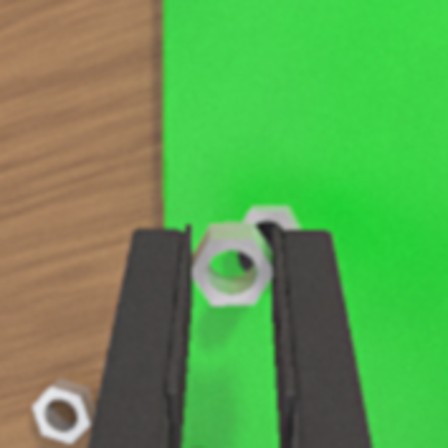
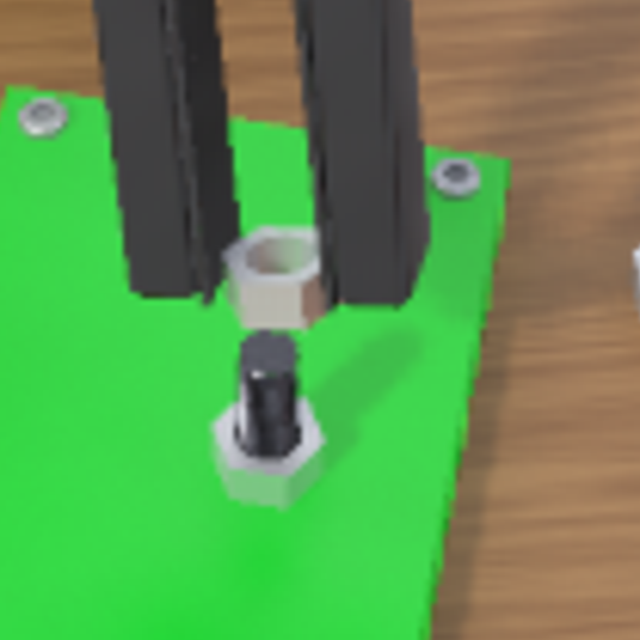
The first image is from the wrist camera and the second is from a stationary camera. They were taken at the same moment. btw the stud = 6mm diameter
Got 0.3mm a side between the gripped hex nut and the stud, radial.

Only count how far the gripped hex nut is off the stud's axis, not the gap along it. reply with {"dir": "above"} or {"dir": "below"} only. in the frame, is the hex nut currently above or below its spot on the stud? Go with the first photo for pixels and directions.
{"dir": "above"}
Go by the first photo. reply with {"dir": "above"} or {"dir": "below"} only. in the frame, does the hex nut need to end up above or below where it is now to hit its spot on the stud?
{"dir": "below"}
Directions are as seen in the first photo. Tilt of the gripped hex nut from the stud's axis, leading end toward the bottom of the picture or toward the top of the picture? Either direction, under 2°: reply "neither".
Up
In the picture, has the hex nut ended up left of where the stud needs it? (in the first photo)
Yes
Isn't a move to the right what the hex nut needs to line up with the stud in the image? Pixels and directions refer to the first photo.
Yes
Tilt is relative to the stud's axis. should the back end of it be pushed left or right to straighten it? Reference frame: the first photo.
left
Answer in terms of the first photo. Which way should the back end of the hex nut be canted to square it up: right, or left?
It should be canted left.
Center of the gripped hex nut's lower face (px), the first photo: (232, 254)
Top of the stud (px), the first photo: (256, 257)
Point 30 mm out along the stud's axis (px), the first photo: (219, 312)
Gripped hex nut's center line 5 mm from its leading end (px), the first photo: (232, 272)
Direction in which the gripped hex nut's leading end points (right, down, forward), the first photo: [0.00, -0.45, 0.89]
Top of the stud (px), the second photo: (269, 350)
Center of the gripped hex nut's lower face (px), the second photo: (285, 303)
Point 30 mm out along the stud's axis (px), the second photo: (272, 127)
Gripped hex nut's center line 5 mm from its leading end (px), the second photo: (280, 256)
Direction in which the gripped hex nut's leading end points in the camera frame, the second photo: [0.09, 0.94, 0.33]
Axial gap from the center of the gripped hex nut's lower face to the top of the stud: 10.0 mm
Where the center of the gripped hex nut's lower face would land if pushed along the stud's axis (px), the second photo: (284, 374)
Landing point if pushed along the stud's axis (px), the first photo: (243, 240)
